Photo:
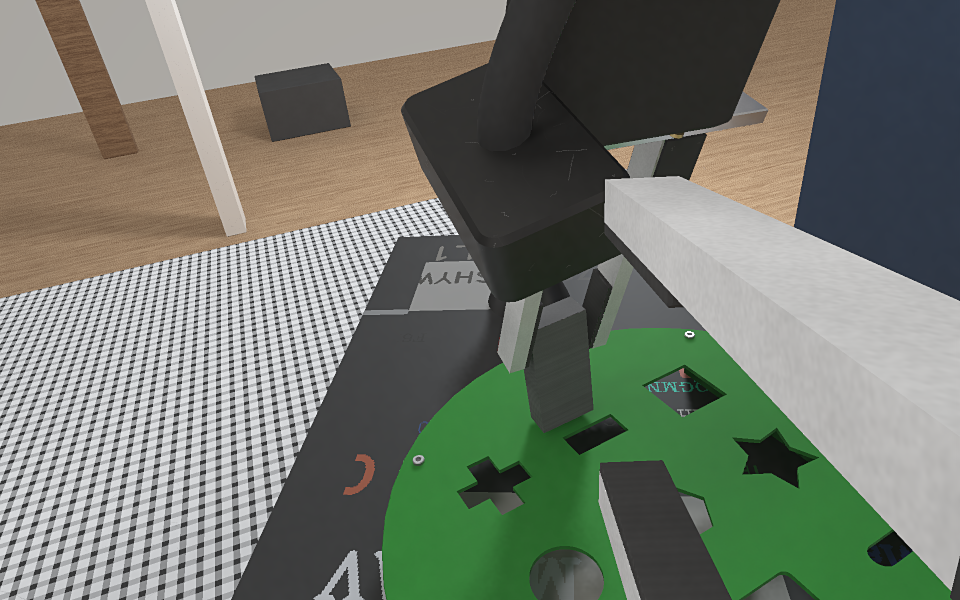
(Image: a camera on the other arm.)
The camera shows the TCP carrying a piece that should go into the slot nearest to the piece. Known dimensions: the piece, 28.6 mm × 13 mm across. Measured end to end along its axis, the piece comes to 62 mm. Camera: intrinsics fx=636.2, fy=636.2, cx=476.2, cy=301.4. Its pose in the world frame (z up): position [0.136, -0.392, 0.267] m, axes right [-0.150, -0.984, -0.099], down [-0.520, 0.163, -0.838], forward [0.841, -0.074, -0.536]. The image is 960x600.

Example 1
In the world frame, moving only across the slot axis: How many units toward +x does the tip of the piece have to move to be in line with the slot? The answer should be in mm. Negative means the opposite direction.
-15
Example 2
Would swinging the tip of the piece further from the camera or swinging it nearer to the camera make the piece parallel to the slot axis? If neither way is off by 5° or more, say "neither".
neither
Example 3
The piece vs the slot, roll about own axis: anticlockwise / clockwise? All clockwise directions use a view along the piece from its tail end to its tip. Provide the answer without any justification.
clockwise
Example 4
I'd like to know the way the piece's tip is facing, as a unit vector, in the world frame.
[0.02, -0.06, -1.00]
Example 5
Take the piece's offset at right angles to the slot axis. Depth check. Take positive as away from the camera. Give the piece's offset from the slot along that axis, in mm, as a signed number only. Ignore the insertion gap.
+11
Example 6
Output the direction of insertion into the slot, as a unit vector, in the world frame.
[0.00, 0.00, -1.00]
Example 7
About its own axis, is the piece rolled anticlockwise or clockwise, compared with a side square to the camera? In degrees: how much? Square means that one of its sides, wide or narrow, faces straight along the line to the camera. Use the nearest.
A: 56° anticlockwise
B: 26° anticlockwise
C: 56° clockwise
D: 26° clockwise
B
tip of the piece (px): [562, 413]
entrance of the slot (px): [595, 433]
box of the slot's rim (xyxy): [562, 413, 628, 455]
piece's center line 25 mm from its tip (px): [557, 376]
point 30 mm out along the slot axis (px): [595, 386]
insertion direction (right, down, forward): [0.10, 0.84, 0.54]
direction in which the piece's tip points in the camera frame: [0.16, 0.82, 0.56]
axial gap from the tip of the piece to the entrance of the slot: 3 mm
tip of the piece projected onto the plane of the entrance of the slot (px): [562, 417]
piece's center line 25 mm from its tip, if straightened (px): [560, 375]
